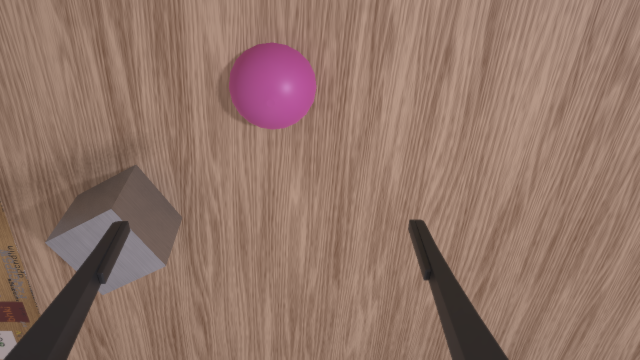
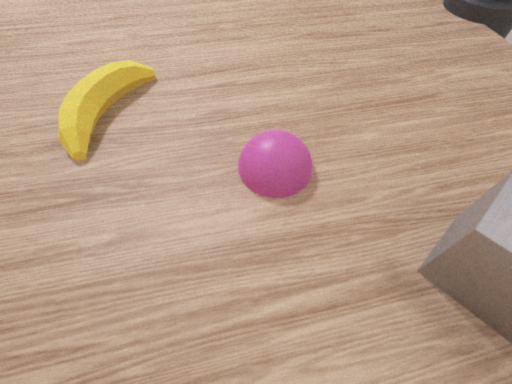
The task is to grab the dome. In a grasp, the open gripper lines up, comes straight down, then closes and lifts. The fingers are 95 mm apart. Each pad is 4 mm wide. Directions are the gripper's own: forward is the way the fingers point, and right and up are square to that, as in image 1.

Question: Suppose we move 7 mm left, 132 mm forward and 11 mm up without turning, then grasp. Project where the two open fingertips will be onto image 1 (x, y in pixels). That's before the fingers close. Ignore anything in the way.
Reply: (183, 64) and (354, 65)

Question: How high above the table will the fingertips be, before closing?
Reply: 25 mm

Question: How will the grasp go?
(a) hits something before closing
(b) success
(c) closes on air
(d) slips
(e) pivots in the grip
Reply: c

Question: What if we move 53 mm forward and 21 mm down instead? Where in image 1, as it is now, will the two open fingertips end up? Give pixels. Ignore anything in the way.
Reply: (173, 190) and (381, 189)

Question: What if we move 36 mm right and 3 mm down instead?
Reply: (238, 231) and (510, 229)

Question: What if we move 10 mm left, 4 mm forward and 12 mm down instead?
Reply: (110, 244) and (374, 242)

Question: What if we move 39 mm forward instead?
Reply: (158, 166) and (390, 166)

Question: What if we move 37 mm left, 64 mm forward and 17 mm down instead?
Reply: (96, 170) and (301, 170)

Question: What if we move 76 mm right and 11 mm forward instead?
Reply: (349, 206) and (605, 205)

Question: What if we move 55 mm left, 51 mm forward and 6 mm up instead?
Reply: (28, 140) and (258, 140)
